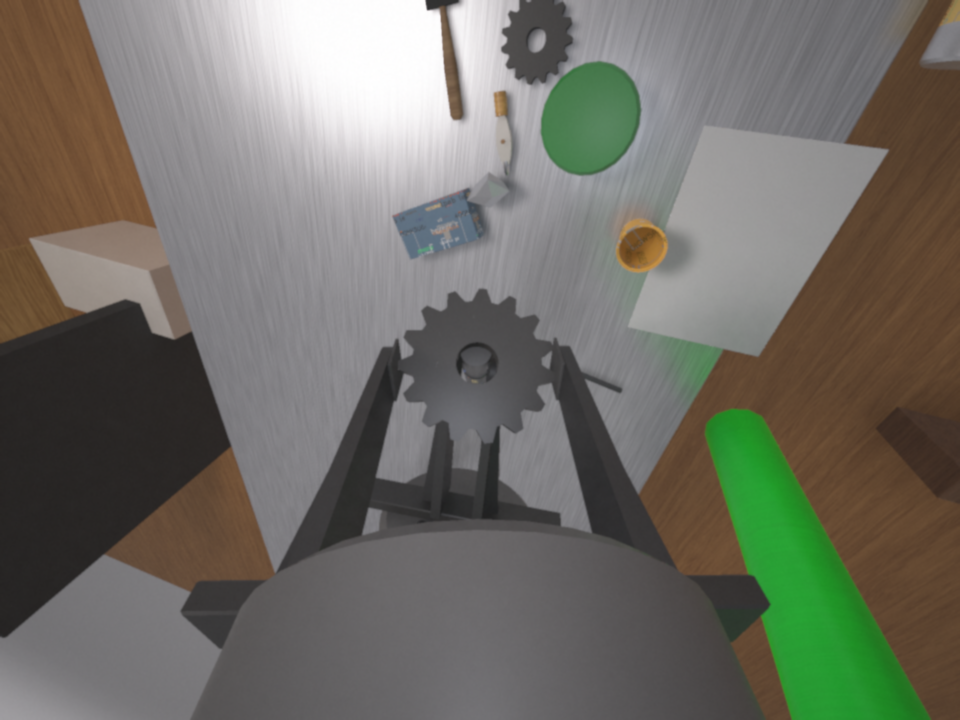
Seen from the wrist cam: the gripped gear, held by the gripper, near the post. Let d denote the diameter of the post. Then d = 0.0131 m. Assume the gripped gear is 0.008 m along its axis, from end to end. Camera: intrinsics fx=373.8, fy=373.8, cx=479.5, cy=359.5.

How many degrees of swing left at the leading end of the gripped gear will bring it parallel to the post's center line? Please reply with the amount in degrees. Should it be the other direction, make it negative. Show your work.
Leading end at [476, 366]
10 mm back along its center line: [477, 362]
If it were straight, that would be at [476, 363]
The difference has a component of 1.0 px right
At about 2.65 px/mm, that's 1.0 / 2.65 = 0.4 mm
Its tail end leans asin(0.4 / 10) = 2° that way, so its leading end points left
So: -2

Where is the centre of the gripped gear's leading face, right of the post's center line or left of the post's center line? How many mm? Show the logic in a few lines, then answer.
Leading end at [476, 366], post at [476, 350]
Gap along the axis ≈ 3.9 mm
Pushed straight on, it lands at [476, 367]
Its miss has a component of 0.6 px right
Scale that way ≈ 2.41 px/mm
Offset = 0.6 / 2.41 = 0.2 mm
So: right, 0.2 mm

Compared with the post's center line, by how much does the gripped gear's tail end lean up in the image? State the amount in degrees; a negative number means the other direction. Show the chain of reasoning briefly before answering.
Leading end at [476, 366]
10 mm back along its center line: [477, 362]
If it were straight, that would be at [476, 363]
The difference has a component of 1.4 px up in the image
At about 2.63 px/mm, that's 1.4 / 2.63 = 0.5 mm
Its tail end leans asin(0.5 / 10) = 3° that way, so its leading end points down in the image
So: 3

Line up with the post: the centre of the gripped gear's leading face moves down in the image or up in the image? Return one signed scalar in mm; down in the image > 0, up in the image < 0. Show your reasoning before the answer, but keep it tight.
Leading end at [476, 366], post at [476, 350]
Gap along the axis ≈ 3.9 mm
Pushed straight on, it lands at [476, 367]
Its miss has a component of 17.2 px down in the image
Scale that way ≈ 2.38 px/mm
Offset = 17.2 / 2.38 = 7.2 mm
So: -7.2

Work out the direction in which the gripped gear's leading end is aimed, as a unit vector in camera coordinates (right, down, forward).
[-0.04, 0.18, 0.98]

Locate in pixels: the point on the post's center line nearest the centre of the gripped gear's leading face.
[476, 349]

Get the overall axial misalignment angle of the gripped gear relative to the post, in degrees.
4 degrees
